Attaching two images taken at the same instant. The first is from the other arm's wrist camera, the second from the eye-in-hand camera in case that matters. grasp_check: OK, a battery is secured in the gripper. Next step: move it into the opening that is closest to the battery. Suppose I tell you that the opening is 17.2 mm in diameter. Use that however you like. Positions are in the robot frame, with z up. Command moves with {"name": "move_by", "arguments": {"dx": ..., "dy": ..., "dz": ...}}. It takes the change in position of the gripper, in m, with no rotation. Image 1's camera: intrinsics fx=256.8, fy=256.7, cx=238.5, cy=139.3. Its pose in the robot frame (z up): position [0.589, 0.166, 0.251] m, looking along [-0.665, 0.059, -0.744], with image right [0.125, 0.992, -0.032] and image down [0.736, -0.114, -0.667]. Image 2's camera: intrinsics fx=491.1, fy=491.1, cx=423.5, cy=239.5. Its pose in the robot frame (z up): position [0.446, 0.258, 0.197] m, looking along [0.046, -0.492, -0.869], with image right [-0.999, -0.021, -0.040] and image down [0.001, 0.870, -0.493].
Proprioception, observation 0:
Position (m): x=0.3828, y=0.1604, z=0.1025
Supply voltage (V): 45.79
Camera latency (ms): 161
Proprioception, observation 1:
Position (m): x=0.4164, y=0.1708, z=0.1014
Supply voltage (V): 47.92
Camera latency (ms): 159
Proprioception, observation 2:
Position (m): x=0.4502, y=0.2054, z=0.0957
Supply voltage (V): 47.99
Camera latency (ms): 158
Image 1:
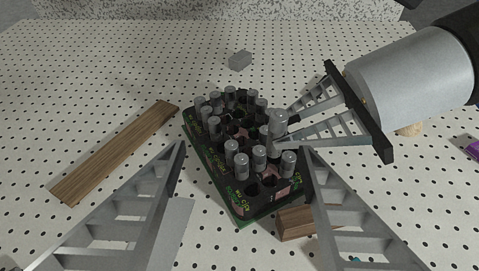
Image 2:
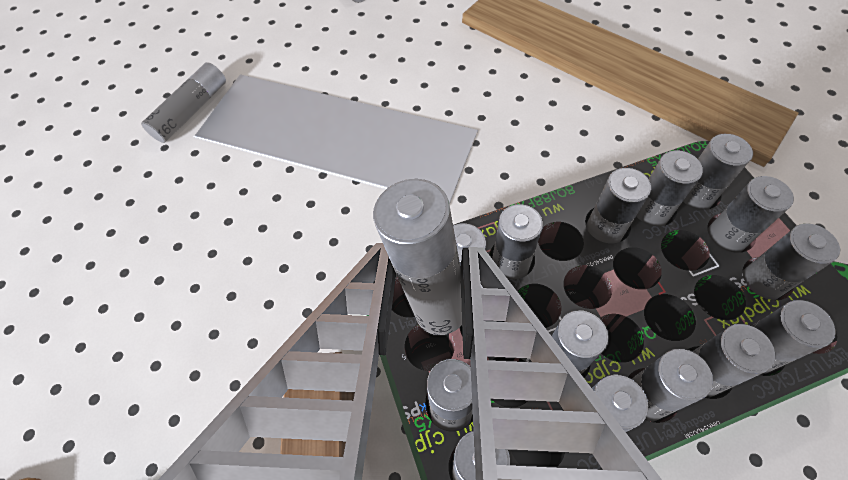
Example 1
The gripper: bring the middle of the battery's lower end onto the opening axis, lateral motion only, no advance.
{"name": "move_by", "arguments": {"dx": 0.0044, "dy": -0.0022, "dz": 0.0000}}
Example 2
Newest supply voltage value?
47.99 V
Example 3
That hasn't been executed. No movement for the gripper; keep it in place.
{"name": "move_by", "arguments": {"dx": 0.0000, "dy": 0.0000, "dz": 0.0000}}
